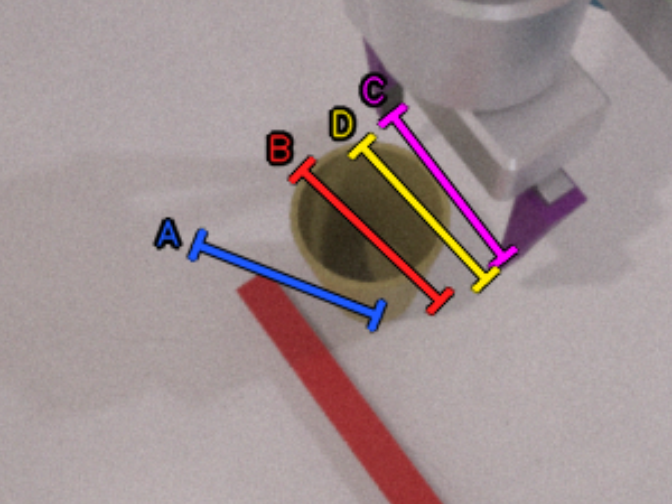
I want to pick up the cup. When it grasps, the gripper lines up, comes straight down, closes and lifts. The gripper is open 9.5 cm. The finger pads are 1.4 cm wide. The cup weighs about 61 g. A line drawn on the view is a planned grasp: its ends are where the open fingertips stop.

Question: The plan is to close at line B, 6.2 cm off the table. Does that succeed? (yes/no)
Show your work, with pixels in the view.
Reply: Open fingertips: [302, 170] and [440, 301]
Way in: clear.
The fingers overlap it by 3.1 cm from their tips.
Width at the pads: 6.9 cm
Once gripped, the pads press on it about 5° from head-on.
Weight: about 61 g
Center of mass: [371, 250], 0.3 cm horizontally from the middle of where it's gripped
The pads can hold that.
Answer: yes
